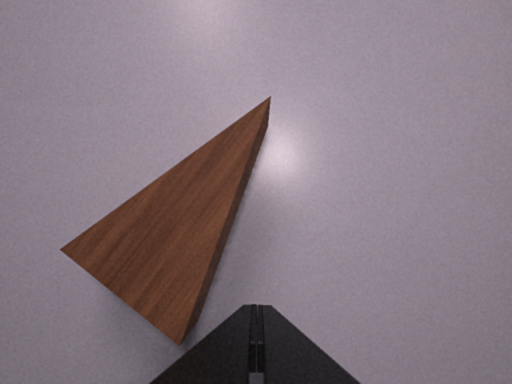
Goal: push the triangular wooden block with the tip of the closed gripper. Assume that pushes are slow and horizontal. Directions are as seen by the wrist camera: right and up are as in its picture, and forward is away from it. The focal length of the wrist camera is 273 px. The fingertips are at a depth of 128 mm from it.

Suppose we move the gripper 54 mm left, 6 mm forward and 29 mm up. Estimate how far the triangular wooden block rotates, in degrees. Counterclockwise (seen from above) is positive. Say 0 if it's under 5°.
-48
